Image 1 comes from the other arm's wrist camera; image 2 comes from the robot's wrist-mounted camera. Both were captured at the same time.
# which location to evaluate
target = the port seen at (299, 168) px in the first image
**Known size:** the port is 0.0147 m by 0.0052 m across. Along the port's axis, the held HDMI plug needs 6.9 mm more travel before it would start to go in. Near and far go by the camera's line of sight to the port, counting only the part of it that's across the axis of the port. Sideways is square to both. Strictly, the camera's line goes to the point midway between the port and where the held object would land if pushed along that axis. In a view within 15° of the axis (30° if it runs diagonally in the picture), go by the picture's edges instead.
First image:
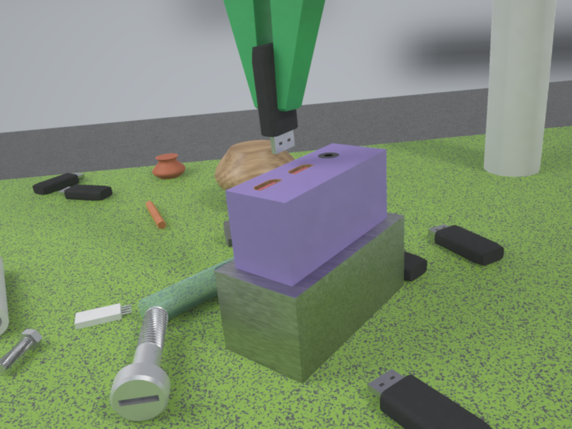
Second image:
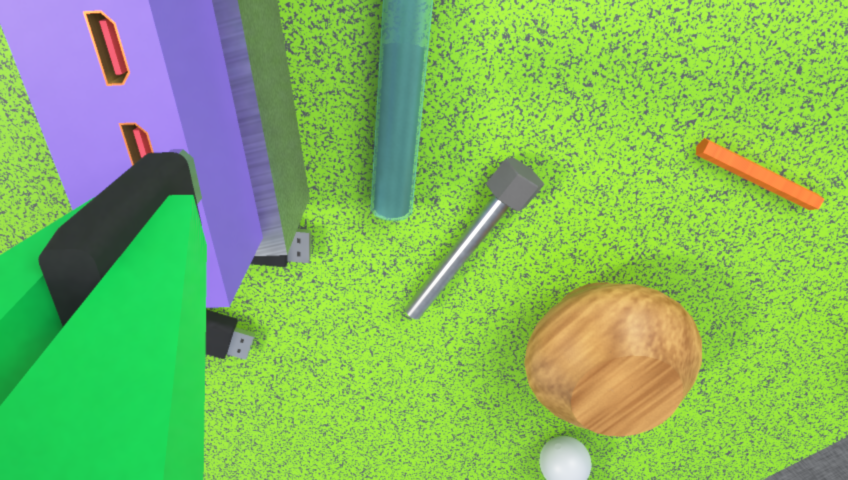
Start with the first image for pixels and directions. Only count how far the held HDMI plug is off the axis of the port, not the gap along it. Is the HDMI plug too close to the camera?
No.

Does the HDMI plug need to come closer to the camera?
Yes.

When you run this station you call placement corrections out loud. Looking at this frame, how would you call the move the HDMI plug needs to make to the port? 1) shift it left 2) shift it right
2

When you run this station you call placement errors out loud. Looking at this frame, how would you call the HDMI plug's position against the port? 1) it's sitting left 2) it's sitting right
1

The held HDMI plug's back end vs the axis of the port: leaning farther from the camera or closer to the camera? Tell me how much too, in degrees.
closer, 1 degree
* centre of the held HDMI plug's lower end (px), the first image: (282, 149)
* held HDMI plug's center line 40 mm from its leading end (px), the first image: (272, 64)
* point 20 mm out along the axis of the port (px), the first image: (296, 126)
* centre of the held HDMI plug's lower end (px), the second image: (188, 178)
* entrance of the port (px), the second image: (141, 154)
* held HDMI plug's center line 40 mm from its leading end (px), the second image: (105, 269)
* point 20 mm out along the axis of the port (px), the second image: (100, 191)
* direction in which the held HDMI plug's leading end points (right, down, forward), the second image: [0.00, -0.47, 0.88]
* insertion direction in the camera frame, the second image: [0.01, -0.50, 0.86]
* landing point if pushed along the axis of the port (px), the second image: (198, 166)
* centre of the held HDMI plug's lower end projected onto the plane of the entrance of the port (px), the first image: (283, 163)
